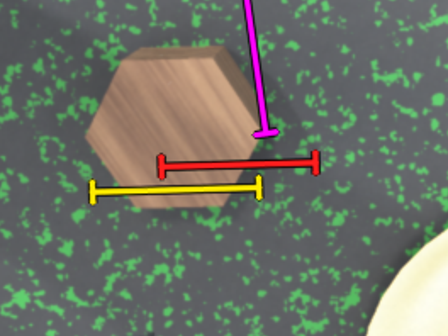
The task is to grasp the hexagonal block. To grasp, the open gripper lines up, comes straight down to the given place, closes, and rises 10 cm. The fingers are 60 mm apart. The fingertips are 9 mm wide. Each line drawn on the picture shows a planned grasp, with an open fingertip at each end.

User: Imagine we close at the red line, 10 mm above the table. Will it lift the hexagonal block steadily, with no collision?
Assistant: No
